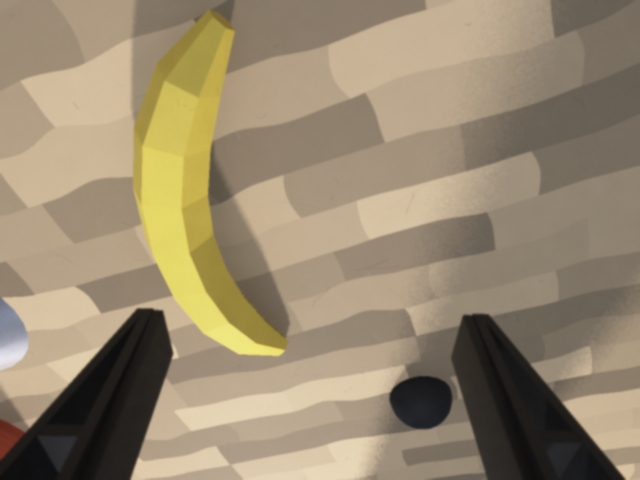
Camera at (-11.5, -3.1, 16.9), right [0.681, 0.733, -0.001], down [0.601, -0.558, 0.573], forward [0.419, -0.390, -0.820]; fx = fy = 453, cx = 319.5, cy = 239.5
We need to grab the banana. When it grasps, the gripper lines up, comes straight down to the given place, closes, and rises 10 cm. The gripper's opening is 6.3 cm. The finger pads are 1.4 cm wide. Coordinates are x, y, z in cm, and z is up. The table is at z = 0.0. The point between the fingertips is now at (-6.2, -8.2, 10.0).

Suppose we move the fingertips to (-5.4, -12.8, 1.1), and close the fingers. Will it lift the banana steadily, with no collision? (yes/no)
no

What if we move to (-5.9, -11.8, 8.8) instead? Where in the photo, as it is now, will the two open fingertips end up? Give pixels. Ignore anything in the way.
(112, 369) and (341, 373)

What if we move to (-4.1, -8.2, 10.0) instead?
(242, 377) and (505, 381)
